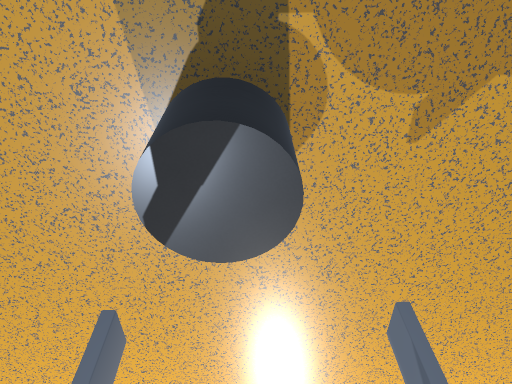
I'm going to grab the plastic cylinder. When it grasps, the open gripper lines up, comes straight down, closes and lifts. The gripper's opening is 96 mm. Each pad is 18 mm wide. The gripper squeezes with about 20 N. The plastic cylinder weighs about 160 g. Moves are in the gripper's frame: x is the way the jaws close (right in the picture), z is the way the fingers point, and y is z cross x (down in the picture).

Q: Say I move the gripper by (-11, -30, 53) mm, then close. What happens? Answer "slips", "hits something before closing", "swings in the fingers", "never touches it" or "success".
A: success
